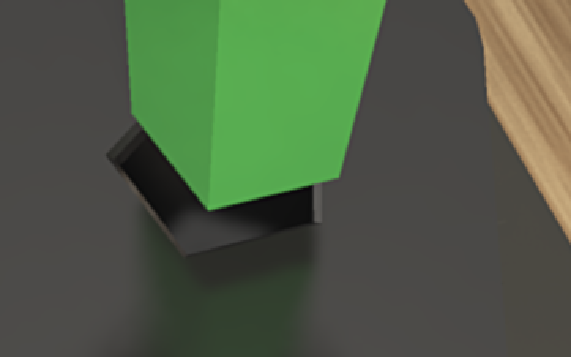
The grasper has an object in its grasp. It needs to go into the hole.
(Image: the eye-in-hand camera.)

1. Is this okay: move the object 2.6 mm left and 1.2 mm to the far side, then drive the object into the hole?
Yes. It's already straight, so go ahead.
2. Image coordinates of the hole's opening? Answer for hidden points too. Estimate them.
(224, 158)
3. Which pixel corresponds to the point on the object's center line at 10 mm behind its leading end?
(250, 67)
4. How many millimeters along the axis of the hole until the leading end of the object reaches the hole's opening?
11.6 mm
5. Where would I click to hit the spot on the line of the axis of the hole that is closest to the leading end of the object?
(228, 108)
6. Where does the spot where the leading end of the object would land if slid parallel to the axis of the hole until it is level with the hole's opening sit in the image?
(240, 166)
